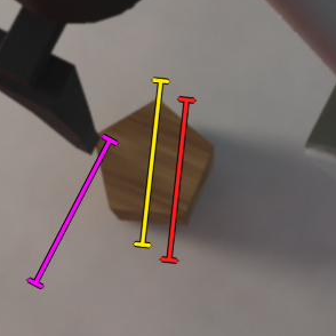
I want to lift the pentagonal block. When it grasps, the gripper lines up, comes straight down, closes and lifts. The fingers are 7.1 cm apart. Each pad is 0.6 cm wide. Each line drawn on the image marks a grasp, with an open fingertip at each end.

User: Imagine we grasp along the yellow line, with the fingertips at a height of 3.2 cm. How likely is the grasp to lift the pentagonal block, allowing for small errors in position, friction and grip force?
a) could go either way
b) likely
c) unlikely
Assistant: b
